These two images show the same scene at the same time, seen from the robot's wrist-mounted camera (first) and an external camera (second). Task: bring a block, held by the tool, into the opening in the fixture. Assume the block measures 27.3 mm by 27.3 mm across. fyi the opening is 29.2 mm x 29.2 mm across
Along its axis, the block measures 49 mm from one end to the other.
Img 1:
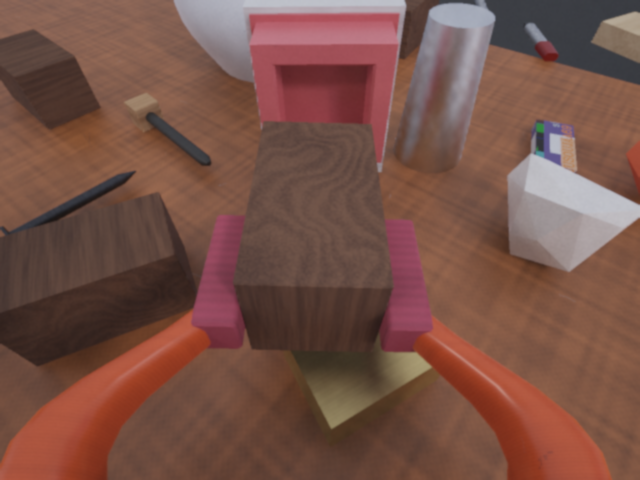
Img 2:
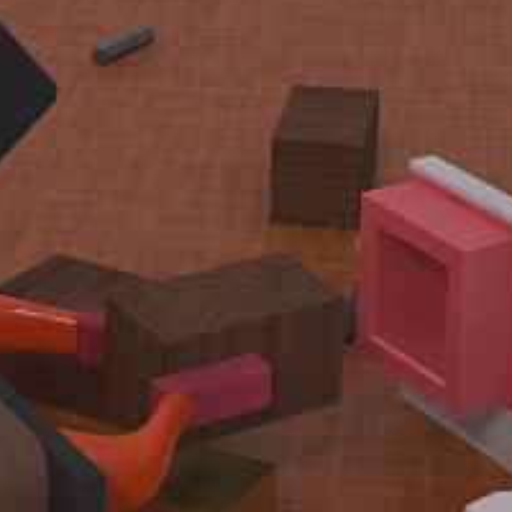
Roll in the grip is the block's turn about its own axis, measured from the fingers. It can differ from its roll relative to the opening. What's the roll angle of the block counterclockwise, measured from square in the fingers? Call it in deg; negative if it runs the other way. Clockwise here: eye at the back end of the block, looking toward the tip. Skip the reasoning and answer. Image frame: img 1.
0.0
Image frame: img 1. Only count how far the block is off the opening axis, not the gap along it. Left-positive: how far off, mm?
2.0 mm
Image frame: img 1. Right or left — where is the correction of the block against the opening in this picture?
Right
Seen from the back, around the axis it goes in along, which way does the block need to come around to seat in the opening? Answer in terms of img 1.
Counterclockwise
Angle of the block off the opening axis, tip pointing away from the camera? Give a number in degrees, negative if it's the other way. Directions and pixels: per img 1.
0.0
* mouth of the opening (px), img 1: [324, 111]
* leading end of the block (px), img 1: [316, 164]
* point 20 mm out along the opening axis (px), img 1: [323, 149]
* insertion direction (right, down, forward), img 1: [0.01, -0.77, 0.64]
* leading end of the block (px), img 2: [312, 325]
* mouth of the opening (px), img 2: [407, 303]
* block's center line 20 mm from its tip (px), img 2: [240, 344]
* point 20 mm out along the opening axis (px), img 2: [339, 321]
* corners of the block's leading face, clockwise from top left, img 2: [283, 250], [347, 295], [341, 402], [278, 353]
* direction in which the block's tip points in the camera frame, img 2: [0.81, -0.10, 0.57]
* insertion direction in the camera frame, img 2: [0.81, -0.10, 0.57]
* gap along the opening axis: 26.6 mm
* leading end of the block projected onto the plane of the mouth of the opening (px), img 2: [403, 300]
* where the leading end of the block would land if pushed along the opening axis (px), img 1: [318, 112]
